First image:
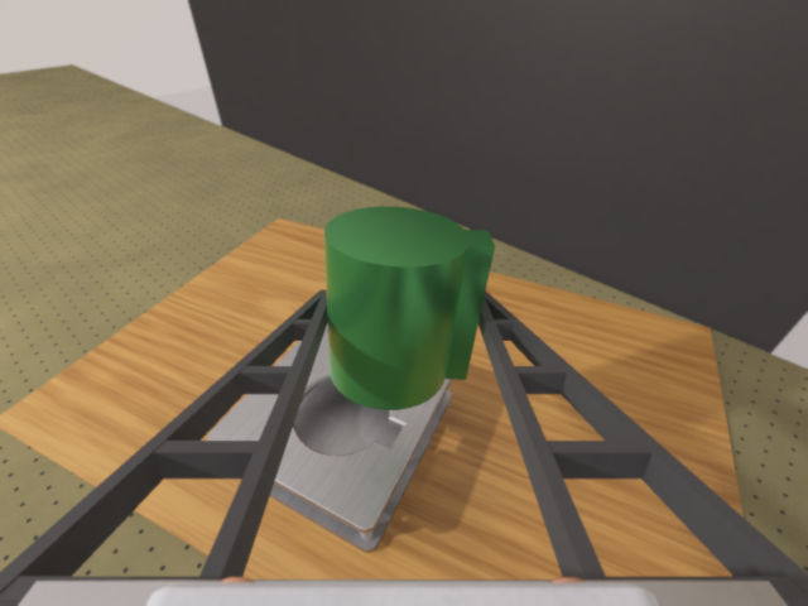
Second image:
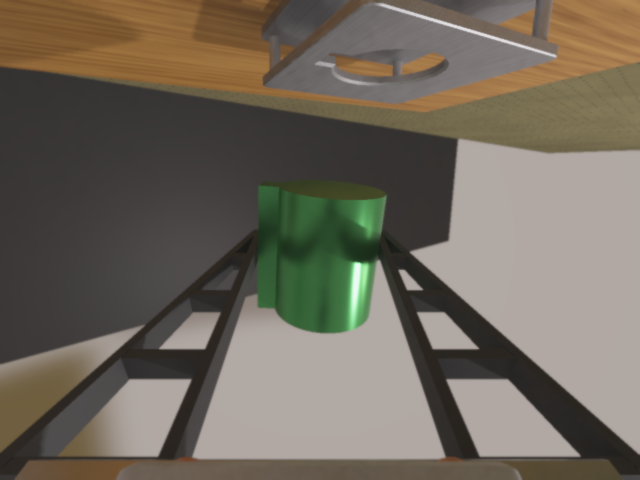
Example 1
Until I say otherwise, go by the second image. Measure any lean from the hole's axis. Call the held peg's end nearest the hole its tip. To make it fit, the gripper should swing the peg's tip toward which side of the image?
Left

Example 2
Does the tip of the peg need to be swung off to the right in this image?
No.

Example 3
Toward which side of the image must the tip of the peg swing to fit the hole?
Left

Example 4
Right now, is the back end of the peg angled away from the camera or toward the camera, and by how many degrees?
Away from the camera, 6.4 degrees

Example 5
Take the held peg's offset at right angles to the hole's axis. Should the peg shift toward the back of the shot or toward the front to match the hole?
Toward the back

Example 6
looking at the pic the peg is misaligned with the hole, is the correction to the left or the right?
to the right
